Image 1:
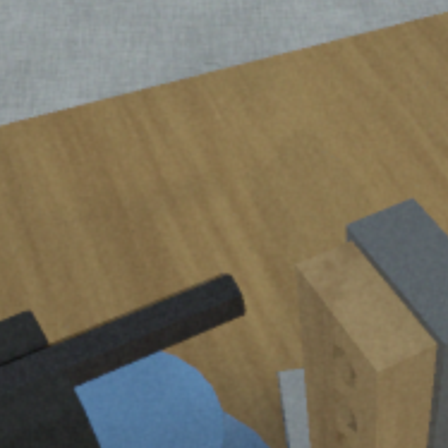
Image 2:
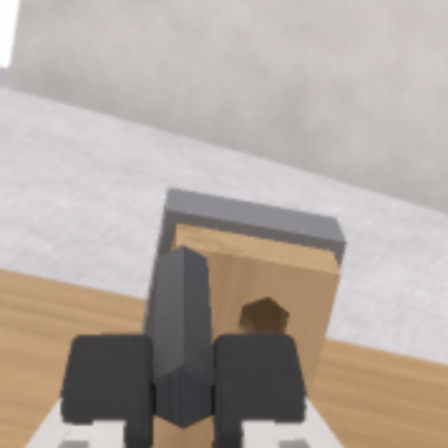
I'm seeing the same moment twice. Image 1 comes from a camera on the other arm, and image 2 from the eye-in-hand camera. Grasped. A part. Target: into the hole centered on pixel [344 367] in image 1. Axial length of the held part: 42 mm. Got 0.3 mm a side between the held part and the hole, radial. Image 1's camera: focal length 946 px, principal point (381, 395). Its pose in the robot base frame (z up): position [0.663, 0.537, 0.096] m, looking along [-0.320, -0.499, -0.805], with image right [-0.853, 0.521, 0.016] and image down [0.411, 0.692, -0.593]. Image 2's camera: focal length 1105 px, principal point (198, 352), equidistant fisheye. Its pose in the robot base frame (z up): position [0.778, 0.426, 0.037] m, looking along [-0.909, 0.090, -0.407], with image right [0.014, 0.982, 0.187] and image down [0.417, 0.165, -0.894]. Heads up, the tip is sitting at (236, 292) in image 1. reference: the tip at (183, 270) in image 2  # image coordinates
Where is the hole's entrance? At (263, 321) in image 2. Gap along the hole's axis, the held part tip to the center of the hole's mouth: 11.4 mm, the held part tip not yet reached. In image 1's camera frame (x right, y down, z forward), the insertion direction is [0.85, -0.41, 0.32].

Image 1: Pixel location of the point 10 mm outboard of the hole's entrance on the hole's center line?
(291, 391)
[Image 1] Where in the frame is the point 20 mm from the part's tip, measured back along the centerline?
(120, 341)
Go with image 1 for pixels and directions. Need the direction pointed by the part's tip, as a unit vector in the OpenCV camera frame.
[0.85, -0.41, 0.32]
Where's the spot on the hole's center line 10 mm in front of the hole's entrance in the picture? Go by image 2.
(267, 347)
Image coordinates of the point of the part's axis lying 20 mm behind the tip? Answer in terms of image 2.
(183, 323)
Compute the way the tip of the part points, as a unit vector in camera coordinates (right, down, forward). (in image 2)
[-0.01, -0.42, 0.91]
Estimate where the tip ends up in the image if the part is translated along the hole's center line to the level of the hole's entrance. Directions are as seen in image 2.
(183, 244)
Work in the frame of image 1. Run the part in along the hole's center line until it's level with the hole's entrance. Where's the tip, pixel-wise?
(298, 267)
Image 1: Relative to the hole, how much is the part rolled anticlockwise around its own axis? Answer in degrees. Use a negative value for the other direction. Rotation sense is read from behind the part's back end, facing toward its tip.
11
